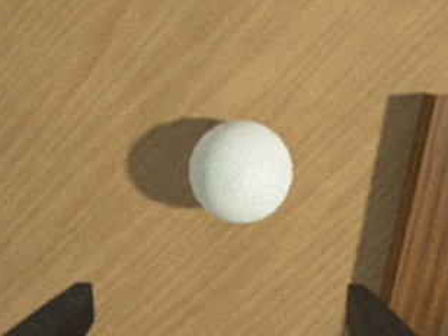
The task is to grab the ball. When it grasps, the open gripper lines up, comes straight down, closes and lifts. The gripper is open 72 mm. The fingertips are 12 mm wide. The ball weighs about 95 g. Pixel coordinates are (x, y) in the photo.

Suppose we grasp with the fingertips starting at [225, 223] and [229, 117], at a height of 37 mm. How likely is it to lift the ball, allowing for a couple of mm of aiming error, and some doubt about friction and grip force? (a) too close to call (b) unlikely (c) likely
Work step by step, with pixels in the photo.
Way in: clear.
The fingers overlap it by 30 mm from their tips.
Width at the pads: 65 mm
Once gripped, the pads press on it about 10° from head-on.
Weight: about 95 g
Center of mass: [240, 171], 9 mm horizontally from the middle of where it's gripped
The pads can hold that.
Answer: c
